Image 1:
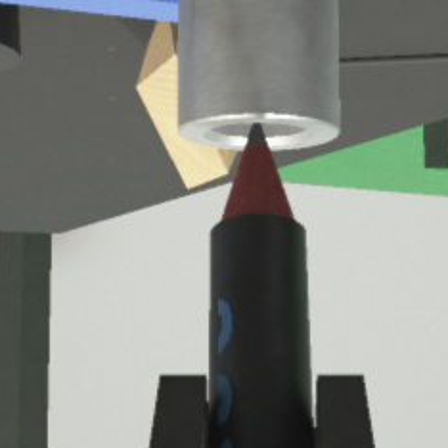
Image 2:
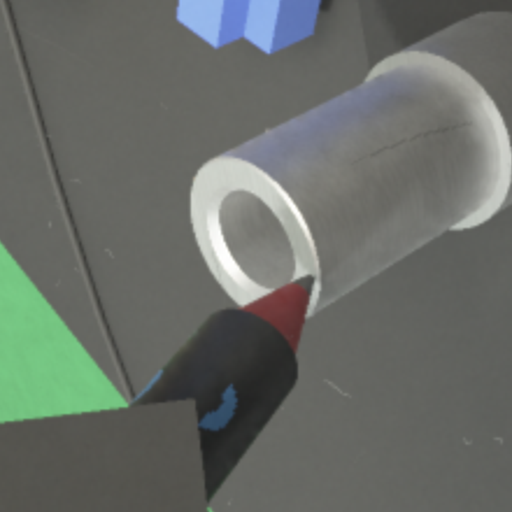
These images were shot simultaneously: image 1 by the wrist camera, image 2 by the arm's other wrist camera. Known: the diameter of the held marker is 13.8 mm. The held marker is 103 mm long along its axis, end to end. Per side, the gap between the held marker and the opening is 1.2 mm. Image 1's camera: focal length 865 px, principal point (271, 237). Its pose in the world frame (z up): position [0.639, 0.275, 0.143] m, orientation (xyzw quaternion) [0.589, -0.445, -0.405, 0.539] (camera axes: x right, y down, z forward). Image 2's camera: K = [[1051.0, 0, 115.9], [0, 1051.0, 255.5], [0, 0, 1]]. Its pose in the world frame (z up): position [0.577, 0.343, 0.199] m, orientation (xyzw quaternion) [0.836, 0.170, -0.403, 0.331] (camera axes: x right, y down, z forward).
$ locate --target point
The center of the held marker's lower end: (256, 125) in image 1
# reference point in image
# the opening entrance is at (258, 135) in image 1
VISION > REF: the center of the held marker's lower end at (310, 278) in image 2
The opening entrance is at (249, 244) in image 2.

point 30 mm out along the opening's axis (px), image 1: (258, 315)
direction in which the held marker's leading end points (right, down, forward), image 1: [-0.02, -0.91, 0.41]
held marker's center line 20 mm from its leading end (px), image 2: (241, 363)
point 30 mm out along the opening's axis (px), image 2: (86, 336)
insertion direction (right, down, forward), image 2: [0.79, -0.42, 0.46]
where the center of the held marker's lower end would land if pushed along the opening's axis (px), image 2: (316, 274)
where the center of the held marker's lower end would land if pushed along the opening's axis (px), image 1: (256, 117)
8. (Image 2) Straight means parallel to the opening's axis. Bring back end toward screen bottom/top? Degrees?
Toward screen top, 13°
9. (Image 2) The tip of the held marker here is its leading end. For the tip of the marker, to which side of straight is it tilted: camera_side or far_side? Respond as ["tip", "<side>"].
["tip", "far_side"]
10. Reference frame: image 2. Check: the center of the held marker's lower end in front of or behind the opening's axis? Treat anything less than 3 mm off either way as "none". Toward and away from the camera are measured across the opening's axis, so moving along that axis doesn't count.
in front
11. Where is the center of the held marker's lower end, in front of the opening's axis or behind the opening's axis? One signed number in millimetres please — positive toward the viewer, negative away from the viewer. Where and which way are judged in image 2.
10
